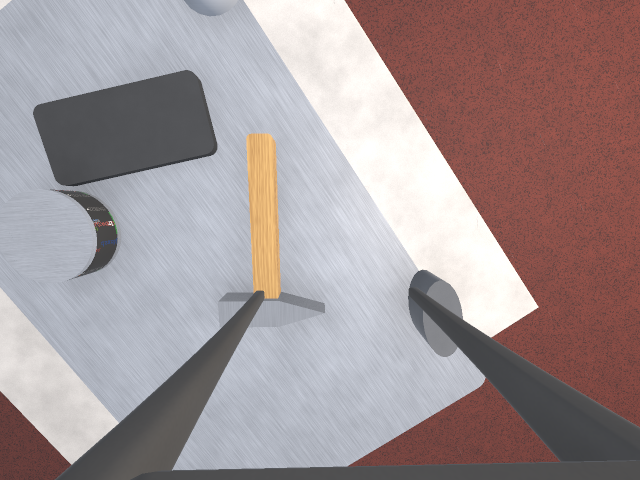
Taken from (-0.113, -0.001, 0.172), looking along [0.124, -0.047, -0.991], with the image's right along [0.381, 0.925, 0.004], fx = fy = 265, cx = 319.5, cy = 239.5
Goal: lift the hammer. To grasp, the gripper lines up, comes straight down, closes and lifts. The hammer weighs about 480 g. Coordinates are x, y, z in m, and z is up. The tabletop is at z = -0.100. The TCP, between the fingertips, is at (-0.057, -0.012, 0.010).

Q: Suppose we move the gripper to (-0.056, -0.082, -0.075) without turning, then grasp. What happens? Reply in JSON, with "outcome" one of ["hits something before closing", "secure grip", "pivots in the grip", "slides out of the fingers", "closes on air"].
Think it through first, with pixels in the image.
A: Open fingertips: (216, 293) and (310, 291)
Their height above the table: 0.025 m
Way in: clear.
Between the pads: nothing. They close 0.005 m to the side of it.
Answer: {"outcome": "closes on air"}
